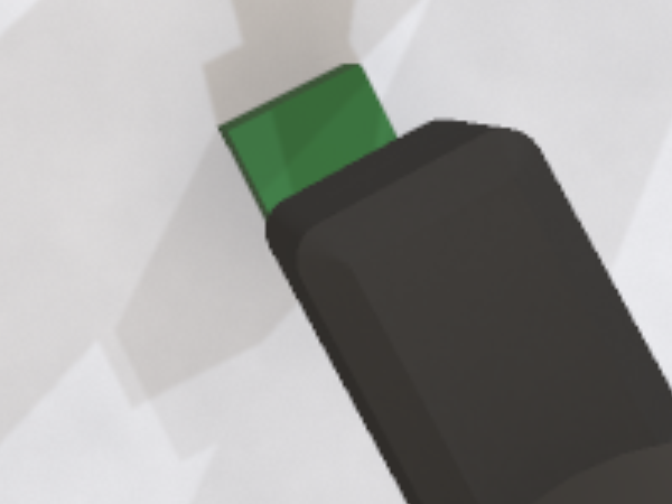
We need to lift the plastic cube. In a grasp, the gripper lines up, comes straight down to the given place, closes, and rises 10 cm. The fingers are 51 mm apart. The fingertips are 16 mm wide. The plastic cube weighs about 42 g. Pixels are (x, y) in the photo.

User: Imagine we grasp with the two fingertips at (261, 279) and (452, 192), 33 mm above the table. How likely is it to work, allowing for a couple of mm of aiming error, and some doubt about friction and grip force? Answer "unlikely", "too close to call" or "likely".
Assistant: likely
